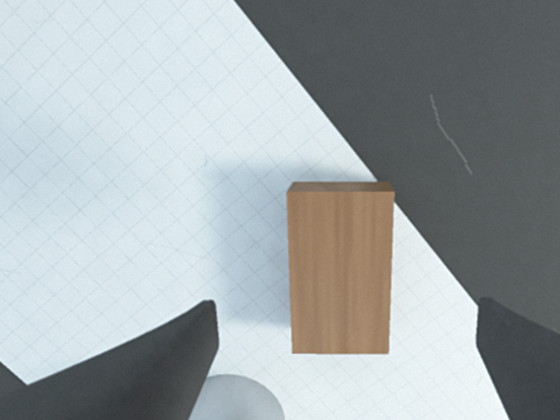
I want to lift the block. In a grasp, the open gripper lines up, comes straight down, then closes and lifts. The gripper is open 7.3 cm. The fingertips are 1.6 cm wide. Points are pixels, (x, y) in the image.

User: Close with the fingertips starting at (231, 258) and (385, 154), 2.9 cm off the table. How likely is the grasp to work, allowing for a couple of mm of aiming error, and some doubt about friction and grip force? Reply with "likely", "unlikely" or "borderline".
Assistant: unlikely
